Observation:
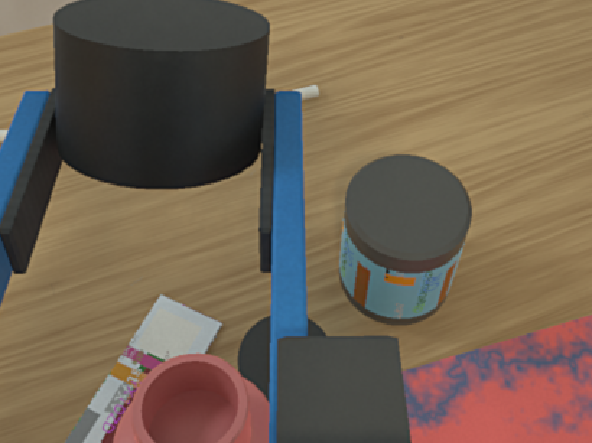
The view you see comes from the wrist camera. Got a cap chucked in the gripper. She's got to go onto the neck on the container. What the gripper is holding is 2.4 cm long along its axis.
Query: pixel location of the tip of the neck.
(190, 404)
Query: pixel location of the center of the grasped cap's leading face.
(161, 143)
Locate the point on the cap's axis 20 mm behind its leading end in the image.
(164, 39)
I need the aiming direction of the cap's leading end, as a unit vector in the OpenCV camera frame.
[-0.09, 0.93, 0.35]
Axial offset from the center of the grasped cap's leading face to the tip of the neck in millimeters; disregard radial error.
92.6 mm
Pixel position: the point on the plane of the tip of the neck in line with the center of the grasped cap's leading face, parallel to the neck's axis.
(198, 404)
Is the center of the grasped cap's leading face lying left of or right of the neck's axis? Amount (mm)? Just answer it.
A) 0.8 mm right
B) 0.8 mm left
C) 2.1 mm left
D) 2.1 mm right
D
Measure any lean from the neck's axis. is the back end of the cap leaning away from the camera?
yes
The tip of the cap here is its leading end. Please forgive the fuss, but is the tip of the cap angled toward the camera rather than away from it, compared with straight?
Yes
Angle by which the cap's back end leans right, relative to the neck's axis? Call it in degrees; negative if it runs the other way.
+8
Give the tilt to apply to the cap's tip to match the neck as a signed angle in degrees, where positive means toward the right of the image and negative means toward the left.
+8°
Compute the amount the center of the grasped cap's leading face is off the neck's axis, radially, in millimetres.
2.1 mm
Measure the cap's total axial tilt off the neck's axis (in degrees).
19°
